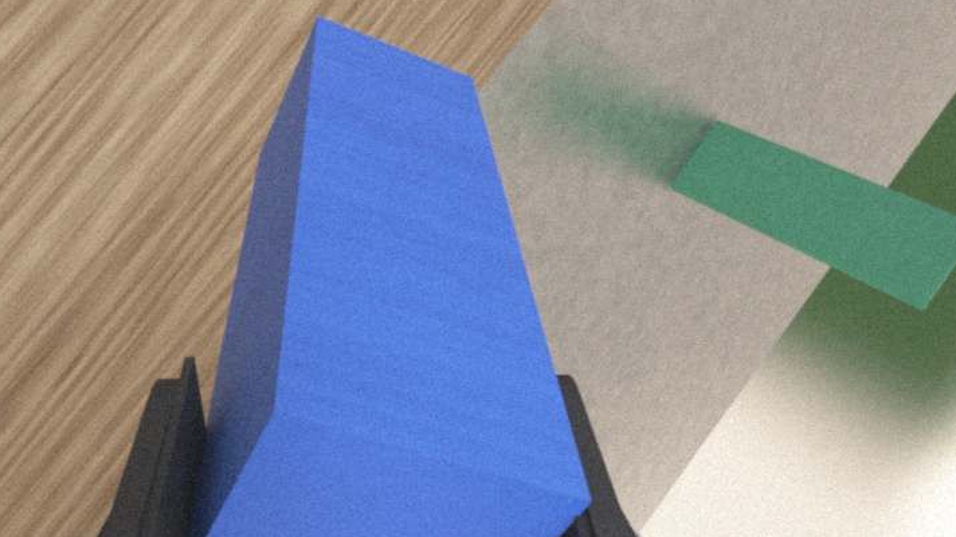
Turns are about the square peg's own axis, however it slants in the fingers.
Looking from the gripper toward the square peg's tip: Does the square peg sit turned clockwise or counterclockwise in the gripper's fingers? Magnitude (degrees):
clockwise, 23.7°
